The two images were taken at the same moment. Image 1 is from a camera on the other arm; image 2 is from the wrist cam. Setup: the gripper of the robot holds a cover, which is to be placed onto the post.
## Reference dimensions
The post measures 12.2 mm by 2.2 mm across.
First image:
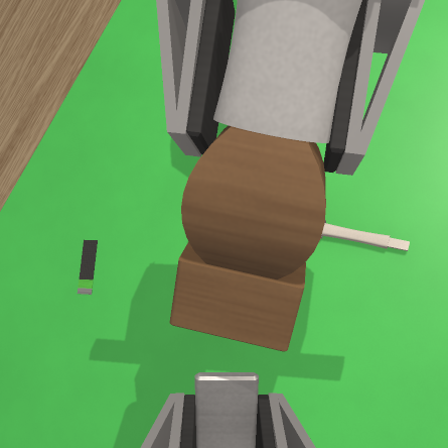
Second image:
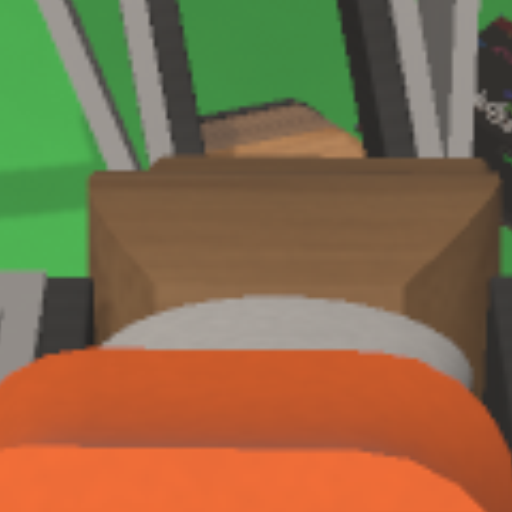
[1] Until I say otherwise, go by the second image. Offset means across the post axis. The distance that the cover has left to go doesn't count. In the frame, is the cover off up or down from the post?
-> up
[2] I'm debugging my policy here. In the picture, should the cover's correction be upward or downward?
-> Downward
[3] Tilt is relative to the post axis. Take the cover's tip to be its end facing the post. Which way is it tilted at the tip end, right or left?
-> right
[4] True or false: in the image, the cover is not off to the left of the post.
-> False
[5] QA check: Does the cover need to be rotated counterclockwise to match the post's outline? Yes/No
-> Yes
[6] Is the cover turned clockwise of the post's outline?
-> Yes.
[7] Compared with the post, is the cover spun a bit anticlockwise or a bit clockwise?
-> clockwise
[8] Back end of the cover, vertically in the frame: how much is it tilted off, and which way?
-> 4°, down
